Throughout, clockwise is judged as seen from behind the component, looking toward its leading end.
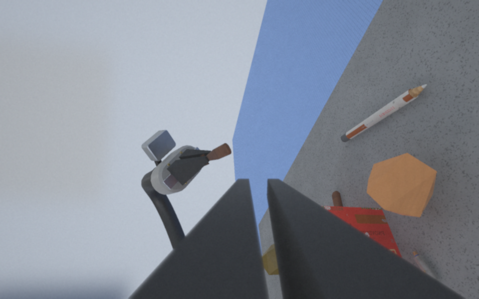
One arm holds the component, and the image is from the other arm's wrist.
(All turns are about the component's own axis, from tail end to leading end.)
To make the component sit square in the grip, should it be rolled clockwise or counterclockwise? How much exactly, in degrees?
16 deg clockwise
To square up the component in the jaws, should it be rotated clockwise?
yes
